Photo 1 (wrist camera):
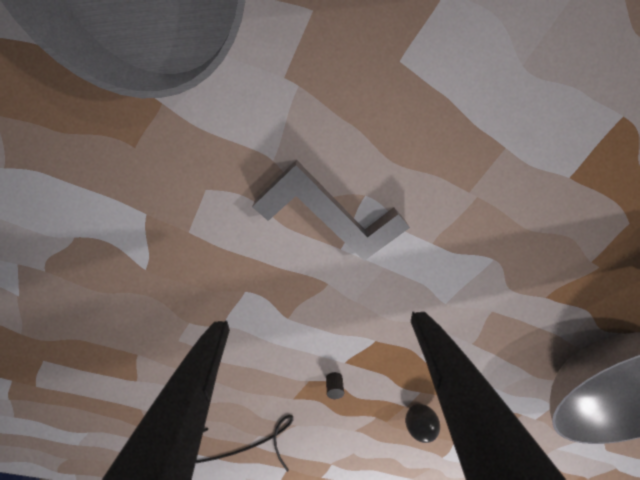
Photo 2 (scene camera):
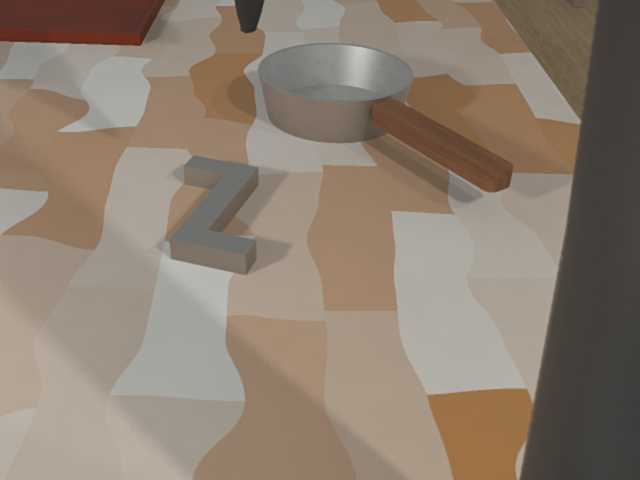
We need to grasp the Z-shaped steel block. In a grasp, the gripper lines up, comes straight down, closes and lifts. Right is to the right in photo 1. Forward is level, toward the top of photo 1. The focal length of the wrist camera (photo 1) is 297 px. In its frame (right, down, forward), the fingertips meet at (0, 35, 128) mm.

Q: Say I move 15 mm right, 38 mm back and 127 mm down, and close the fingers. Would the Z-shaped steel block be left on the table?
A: Yes

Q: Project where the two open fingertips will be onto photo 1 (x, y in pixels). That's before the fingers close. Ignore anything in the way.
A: (286, 243) and (377, 239)

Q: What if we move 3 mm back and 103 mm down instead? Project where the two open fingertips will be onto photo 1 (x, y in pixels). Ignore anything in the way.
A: (261, 221) and (369, 216)

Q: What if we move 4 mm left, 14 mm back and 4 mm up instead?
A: (223, 353) and (400, 344)

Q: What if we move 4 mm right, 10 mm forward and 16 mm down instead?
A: (242, 282) and (413, 274)

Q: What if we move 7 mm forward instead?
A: (226, 313) and (413, 304)

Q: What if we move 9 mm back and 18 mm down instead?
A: (240, 311) and (397, 303)

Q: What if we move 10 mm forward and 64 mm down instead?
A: (250, 231) and (382, 226)

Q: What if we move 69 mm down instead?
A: (254, 241) and (378, 236)

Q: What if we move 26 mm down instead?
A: (241, 285) and (396, 278)
